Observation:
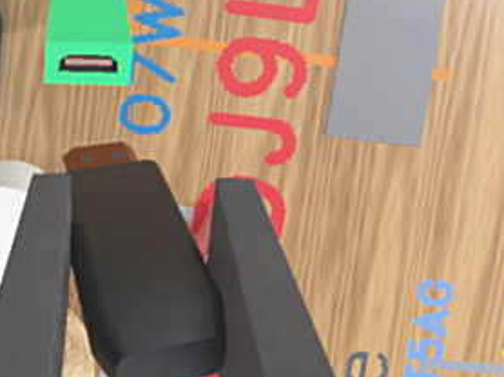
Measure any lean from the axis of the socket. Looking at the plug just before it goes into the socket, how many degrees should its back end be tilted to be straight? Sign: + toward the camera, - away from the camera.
+2°
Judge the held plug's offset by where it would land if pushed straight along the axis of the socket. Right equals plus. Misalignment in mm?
1.3 mm
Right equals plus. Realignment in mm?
-1.3 mm
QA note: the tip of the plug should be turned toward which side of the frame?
Right
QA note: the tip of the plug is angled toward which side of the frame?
Left
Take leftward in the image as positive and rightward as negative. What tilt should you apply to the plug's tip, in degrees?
-11°
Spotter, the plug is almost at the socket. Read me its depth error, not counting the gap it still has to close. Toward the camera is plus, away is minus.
-3.3 mm
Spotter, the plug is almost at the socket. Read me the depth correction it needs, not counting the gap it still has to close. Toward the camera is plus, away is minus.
+3.3 mm
